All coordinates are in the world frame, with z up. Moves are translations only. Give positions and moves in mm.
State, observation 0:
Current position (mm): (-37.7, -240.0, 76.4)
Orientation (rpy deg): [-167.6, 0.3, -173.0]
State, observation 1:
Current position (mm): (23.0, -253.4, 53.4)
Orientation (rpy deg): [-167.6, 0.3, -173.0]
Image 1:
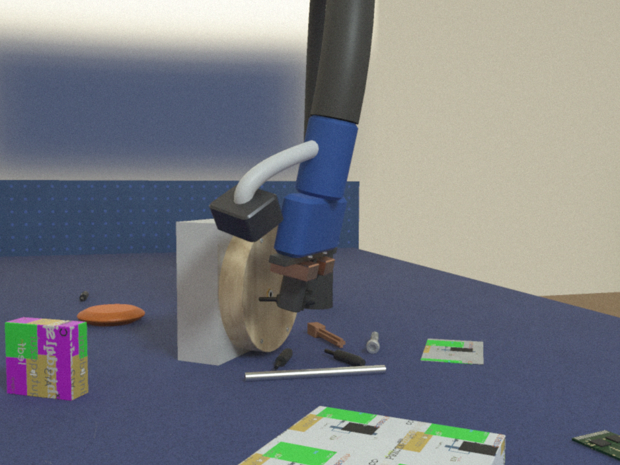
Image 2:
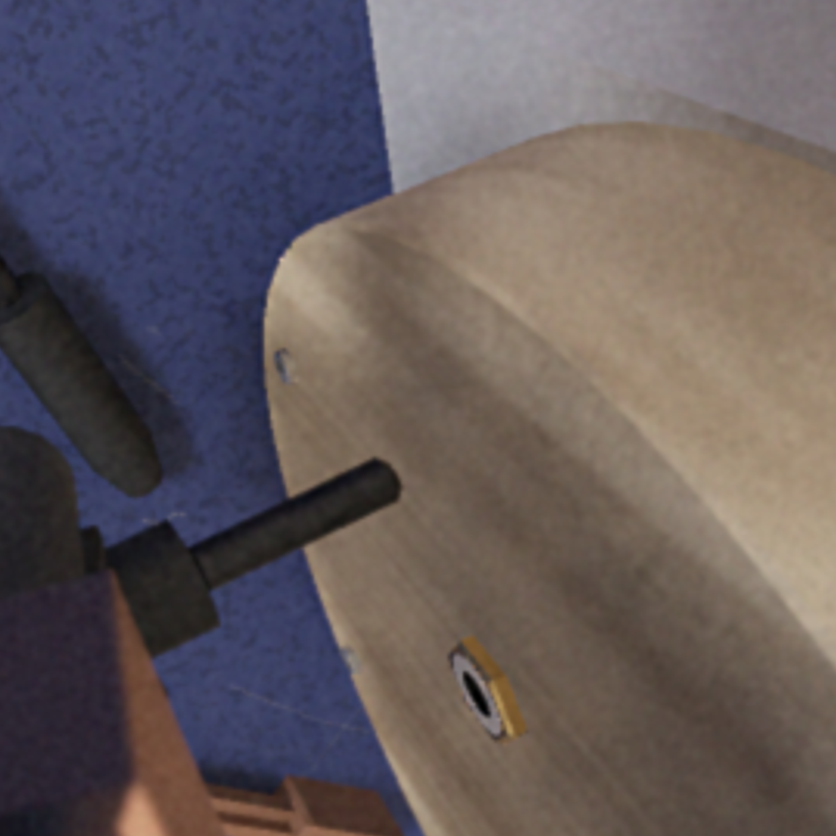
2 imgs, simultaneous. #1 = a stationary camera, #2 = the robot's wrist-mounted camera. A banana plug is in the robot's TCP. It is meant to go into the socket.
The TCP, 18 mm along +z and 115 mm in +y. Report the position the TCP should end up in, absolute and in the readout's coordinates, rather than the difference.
(23.0, -138.4, 71.4)
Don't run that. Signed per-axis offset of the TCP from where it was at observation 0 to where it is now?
(60.7, -13.4, -23.0)
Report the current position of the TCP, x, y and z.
(23.0, -253.4, 53.4)
